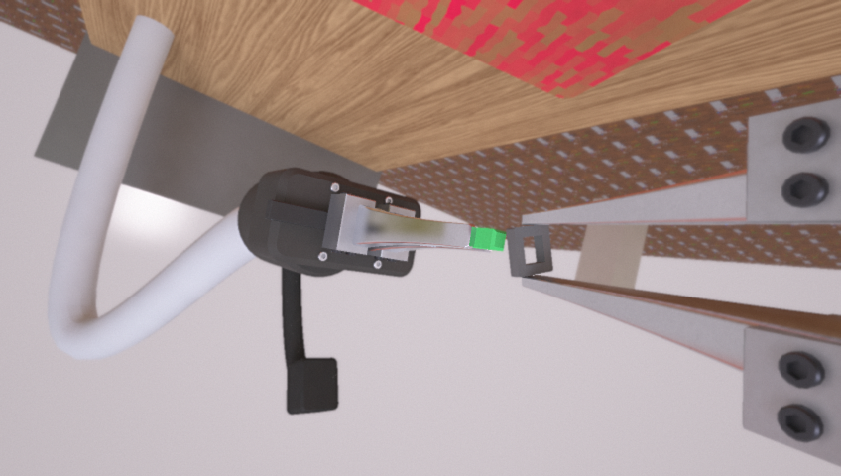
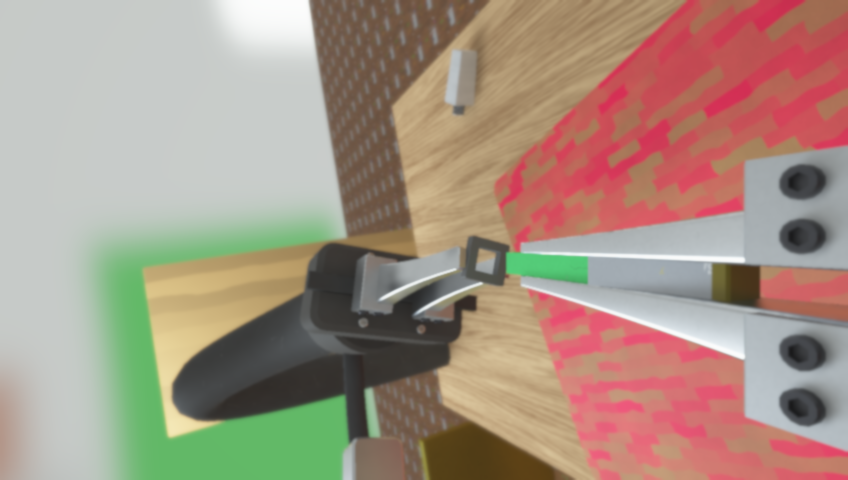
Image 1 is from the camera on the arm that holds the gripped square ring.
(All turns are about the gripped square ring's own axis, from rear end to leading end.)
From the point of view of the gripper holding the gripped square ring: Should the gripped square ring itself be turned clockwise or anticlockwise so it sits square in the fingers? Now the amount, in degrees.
4° clockwise
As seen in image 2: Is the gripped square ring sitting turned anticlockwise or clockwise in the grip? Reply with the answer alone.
clockwise
